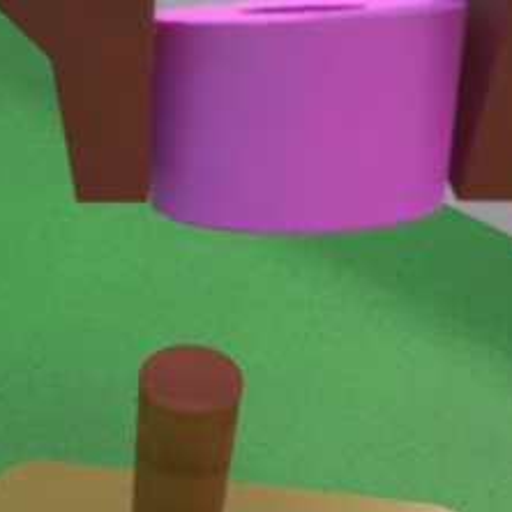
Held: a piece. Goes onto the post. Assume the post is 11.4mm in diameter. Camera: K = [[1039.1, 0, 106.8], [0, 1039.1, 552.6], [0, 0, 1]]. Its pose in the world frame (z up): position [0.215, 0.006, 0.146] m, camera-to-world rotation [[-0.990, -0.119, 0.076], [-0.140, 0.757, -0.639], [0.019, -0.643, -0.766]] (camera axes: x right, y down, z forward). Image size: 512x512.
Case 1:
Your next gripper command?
Tilt the piece's upper end 7 degrees right and 19 degrees toward the camera, pivoting on its lower end. Move the piece 8.3 mm left and 14.7 mm toward the camera. Then push it straight on.

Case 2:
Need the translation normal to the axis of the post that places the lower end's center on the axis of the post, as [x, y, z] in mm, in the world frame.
[8.6, 14.5, 0.0]

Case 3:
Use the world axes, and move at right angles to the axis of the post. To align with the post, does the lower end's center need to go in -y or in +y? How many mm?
14.5 mm +y

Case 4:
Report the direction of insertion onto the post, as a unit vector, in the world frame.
[0.00, 0.00, -1.00]
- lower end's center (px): x=293, y=199
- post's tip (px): x=191, y=377
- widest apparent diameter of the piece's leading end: 294 px
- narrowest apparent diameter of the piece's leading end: 63 px
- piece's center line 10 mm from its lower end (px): x=298, y=98
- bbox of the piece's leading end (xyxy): [149, 171, 443, 235]
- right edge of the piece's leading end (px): x=442, y=198
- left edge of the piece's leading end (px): x=150, y=201
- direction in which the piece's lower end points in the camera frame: [0.04, 0.86, 0.51]
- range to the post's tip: 11.5 cm
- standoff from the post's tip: 13.7 mm
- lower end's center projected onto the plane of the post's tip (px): x=275, y=305
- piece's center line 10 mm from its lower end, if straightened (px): x=309, y=109
